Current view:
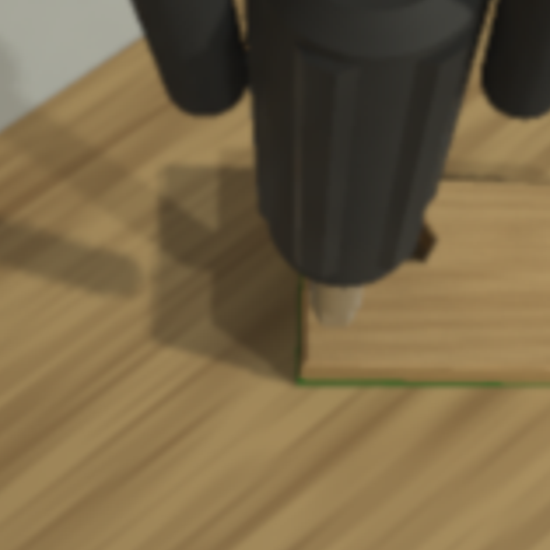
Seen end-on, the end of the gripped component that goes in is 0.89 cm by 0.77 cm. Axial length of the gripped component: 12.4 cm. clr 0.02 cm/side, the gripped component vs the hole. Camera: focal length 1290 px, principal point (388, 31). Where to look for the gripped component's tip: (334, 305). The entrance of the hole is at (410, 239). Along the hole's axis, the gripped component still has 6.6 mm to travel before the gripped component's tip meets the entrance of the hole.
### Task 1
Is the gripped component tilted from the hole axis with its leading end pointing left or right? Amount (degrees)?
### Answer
right, 3°

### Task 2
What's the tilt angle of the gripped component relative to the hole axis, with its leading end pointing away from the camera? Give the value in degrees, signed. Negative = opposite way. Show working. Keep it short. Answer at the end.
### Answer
Leading end at (334, 305)
50 mm back along its center line: (345, 209)
If it were straight, that would be at (358, 221)
The difference has a component of 6.3 px away from the camera
At about 6.88 px/mm, that's 6.3 / 6.88 = 0.9 mm
Its back end leans asin(0.9 / 50) = 1° that way, so its leading end points towards the camera
Final answer: -1

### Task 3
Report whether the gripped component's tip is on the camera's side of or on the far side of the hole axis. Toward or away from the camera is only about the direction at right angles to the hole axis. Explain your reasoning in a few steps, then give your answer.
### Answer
Leading end at (334, 305), hole at (410, 239)
Gap along the axis ≈ 6.6 mm
Pushed straight in, it lands at (332, 314)
Its miss has a component of 97.6 px towards the camera
Scale that way ≈ 5.38 px/mm
Offset = 97.6 / 5.38 = 18.1 mm
Final answer: camera's side

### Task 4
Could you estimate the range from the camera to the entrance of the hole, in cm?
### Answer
24.2 cm

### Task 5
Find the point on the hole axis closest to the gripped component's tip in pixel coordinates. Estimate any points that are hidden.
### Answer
(414, 228)

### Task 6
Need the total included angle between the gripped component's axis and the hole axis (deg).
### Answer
3°

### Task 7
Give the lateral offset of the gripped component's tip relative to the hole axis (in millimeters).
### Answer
20.1 mm
